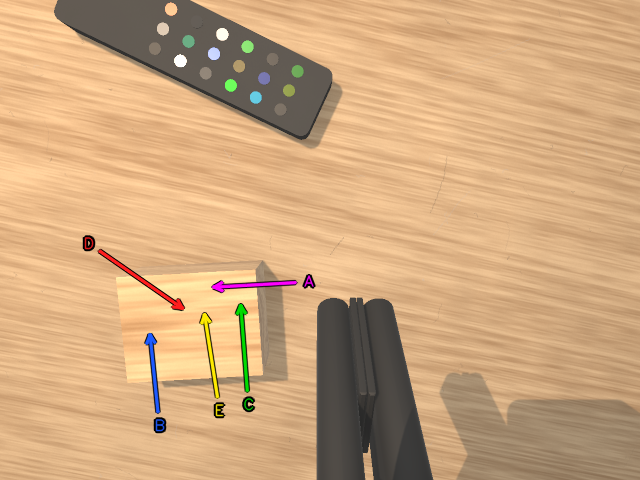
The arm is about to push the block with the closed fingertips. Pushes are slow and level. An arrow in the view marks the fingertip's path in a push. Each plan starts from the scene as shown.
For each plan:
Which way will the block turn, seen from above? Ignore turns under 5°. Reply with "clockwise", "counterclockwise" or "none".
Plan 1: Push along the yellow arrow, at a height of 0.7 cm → none
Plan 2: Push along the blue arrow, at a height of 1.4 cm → clockwise
